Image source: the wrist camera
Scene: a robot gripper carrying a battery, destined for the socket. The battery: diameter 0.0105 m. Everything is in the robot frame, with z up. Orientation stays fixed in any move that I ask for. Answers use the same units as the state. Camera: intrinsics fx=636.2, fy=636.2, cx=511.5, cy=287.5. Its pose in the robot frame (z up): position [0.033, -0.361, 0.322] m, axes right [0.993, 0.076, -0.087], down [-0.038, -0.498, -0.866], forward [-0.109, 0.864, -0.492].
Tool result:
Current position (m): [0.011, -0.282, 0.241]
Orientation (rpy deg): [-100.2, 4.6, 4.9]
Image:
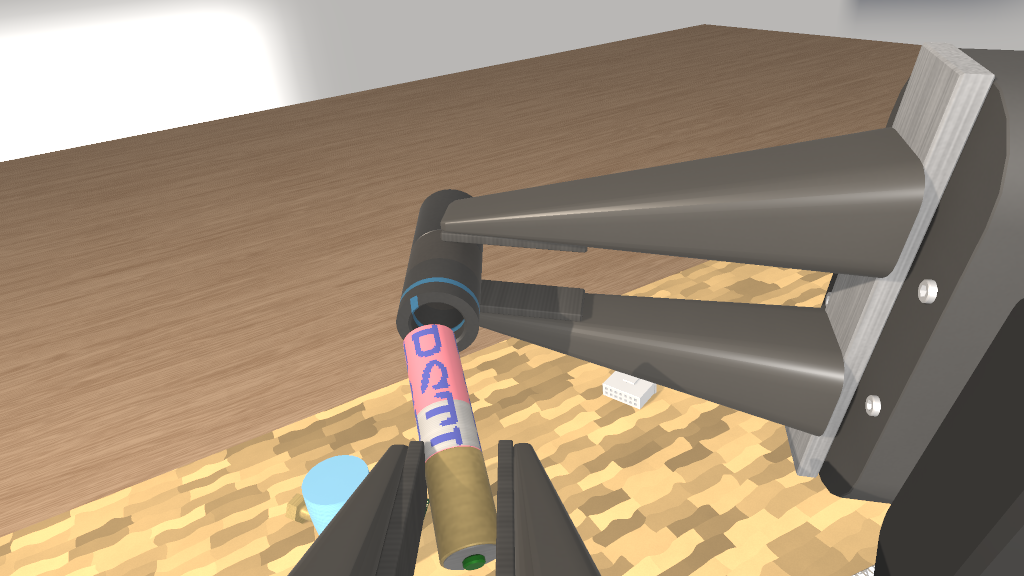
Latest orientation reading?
[-100.2, 4.6, 4.9]
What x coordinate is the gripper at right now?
0.011
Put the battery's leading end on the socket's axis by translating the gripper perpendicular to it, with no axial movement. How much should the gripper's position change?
[-0.002, 0.001, -0.011]
